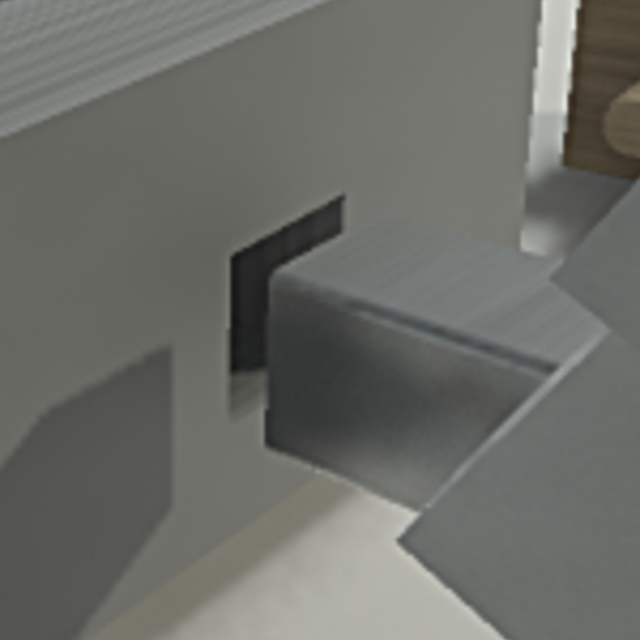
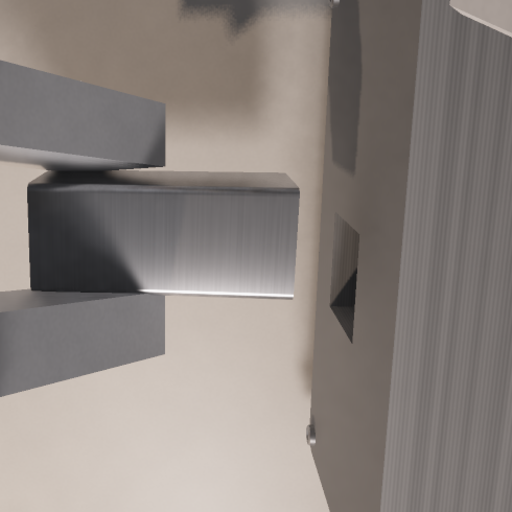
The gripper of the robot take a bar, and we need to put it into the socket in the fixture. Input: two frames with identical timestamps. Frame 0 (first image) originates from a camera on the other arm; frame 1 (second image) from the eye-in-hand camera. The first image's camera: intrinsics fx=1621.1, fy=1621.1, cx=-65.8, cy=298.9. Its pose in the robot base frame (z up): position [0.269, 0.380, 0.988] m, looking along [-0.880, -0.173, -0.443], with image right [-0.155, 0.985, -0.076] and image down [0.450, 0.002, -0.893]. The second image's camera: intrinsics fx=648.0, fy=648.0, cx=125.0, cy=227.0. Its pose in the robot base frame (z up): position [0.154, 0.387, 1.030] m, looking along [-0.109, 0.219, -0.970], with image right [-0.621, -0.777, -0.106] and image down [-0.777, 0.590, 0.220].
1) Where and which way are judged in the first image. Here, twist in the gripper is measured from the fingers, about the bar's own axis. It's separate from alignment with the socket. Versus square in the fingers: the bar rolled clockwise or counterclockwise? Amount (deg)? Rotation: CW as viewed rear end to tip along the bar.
Clockwise, 13°
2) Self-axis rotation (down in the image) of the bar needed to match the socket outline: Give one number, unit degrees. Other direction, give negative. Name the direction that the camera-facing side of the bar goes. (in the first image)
0
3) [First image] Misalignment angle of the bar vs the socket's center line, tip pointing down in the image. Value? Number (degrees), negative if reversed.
-1
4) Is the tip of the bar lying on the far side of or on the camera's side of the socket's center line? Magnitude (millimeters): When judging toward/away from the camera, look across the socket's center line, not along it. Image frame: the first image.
Camera's side, 10.4 mm
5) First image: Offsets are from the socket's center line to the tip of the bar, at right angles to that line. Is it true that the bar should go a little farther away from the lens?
Yes
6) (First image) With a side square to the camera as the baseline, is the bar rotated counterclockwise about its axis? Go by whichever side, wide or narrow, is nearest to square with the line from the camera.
Yes
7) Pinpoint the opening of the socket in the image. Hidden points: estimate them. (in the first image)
(287, 309)
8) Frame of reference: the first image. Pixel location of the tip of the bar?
(328, 330)
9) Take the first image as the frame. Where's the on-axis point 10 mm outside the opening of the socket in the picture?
(366, 335)
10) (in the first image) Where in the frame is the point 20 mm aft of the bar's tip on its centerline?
(511, 394)
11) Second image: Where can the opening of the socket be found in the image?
(343, 273)
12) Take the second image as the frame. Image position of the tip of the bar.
(288, 233)
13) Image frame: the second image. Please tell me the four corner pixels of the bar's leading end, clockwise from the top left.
(284, 171), (300, 188), (293, 302), (279, 269)
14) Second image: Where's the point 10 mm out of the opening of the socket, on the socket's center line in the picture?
(290, 273)
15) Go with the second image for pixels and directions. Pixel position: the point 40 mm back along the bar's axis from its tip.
(75, 227)
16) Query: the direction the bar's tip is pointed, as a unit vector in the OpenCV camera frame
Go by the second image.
[0.99, 0.02, -0.10]
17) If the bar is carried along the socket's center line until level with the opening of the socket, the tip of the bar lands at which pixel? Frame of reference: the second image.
(352, 233)
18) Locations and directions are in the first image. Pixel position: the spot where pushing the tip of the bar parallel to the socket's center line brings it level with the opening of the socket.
(235, 298)
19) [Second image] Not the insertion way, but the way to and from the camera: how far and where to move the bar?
7.1 mm farther from the camera
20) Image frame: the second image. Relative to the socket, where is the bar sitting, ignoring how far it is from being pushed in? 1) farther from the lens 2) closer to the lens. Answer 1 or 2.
2
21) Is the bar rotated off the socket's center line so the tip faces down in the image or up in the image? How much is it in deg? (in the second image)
Down, 1°
